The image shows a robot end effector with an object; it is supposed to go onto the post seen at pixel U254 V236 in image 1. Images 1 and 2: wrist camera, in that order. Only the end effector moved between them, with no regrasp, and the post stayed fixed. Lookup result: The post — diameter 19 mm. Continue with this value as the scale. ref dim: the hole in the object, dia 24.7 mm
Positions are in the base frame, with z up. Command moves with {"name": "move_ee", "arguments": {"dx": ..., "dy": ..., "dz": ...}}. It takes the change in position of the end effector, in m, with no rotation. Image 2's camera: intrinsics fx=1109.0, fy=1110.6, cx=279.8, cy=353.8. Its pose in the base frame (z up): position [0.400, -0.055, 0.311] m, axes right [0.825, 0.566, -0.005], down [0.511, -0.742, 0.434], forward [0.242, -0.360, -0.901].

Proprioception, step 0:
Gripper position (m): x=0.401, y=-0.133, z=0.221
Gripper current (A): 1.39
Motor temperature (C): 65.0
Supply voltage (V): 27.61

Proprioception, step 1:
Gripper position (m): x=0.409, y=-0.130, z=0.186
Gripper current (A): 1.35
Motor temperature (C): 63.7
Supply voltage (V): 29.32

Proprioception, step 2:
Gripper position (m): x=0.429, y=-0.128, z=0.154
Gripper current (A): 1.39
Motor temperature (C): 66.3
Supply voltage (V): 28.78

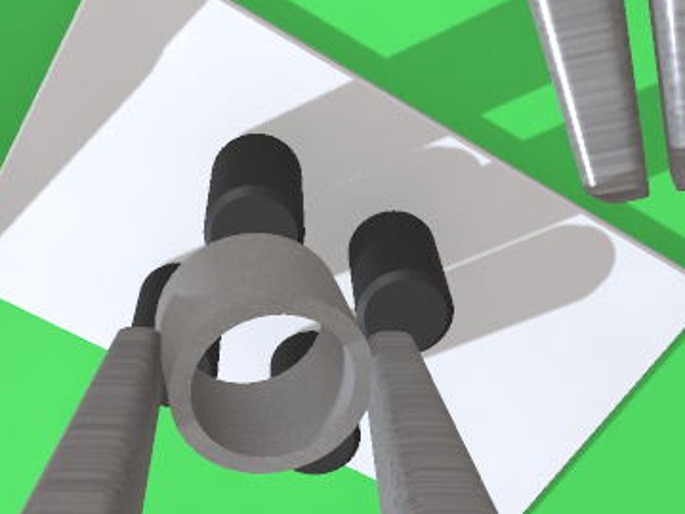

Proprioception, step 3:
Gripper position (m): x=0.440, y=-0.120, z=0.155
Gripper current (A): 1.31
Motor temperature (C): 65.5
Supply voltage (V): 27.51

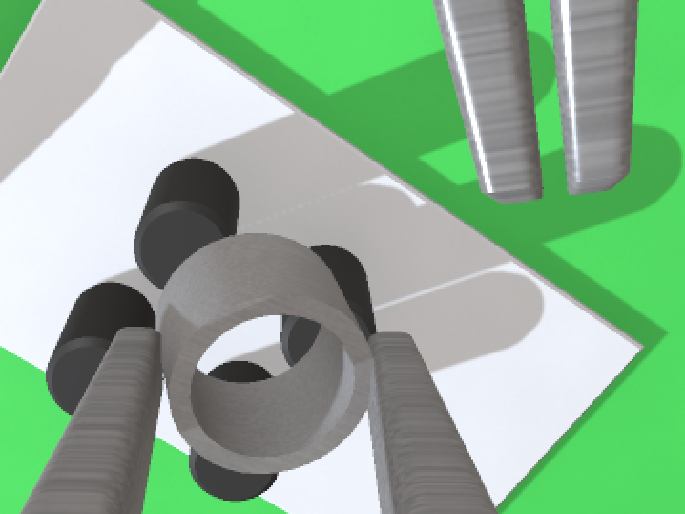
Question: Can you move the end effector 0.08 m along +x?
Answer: {"name": "move_ee", "arguments": {"dx": 0.080, "dy": 0.000, "dz": 0.000}}
